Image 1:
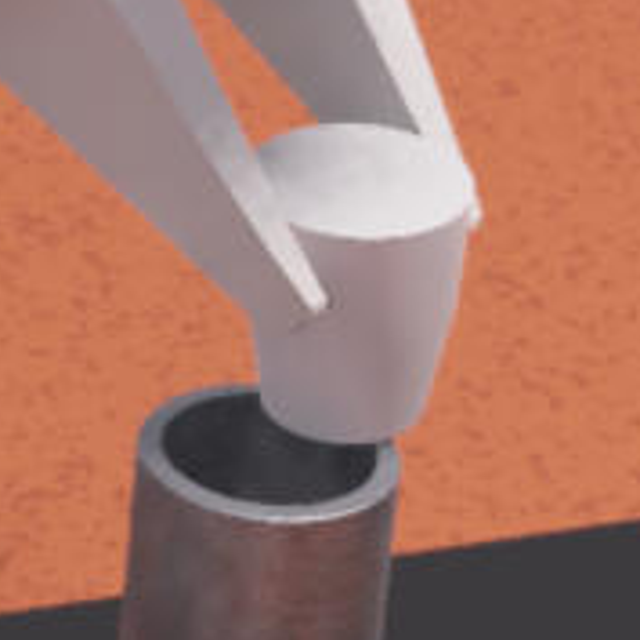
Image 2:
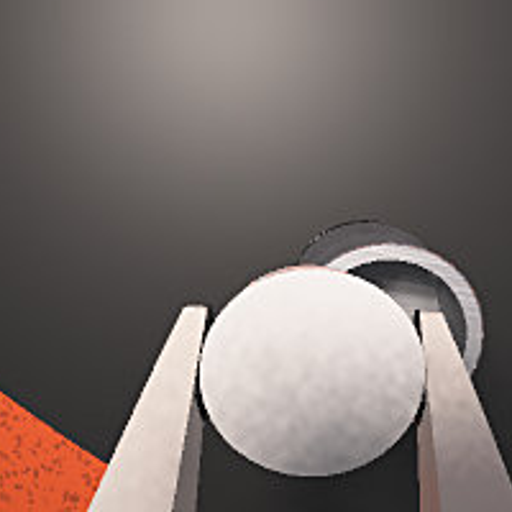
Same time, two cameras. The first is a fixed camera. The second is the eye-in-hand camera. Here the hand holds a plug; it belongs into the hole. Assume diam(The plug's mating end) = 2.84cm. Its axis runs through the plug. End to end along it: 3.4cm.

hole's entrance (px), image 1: [269, 448]
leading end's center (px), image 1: [342, 398]
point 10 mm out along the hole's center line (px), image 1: [276, 383]
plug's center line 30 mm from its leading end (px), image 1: [356, 205]
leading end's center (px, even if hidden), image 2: [304, 334]
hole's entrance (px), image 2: [387, 336]
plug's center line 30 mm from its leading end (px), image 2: [311, 370]
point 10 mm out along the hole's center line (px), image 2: [392, 346]
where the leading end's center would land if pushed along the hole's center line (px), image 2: [304, 332]
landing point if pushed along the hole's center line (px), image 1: [340, 412]

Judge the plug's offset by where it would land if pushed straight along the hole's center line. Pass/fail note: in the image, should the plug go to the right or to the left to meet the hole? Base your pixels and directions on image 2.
To the right

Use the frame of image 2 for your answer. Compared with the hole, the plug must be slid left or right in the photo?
Right

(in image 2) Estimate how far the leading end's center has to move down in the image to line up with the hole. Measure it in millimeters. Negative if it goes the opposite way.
1.0

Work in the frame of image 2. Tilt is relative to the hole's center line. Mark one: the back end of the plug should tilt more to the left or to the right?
left

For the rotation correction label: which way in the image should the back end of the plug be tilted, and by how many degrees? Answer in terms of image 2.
Left, 3°
